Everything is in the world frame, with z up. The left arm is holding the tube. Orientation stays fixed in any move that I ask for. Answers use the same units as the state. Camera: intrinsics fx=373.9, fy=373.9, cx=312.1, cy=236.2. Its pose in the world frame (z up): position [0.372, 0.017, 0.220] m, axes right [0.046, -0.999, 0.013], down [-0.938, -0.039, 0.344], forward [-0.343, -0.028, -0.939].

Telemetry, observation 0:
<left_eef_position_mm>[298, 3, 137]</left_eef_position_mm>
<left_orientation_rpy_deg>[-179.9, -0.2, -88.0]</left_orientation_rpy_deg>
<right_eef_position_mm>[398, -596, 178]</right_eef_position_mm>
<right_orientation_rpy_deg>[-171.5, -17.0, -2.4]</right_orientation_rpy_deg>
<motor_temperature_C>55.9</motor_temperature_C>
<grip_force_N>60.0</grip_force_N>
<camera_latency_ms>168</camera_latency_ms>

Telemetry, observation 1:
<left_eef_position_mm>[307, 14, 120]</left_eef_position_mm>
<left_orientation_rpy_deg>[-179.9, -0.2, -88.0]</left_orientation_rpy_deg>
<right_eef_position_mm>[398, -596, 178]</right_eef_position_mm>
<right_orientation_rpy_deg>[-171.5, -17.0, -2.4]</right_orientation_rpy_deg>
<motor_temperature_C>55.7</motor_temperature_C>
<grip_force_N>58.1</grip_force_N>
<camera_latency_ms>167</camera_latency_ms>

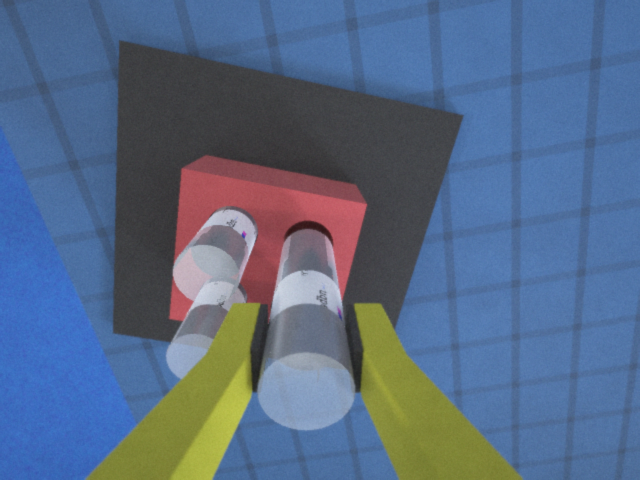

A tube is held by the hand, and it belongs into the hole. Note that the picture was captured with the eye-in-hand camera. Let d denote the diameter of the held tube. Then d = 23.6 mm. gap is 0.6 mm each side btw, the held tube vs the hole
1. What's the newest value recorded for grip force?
58.1 N

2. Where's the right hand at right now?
[398, -596, 178]
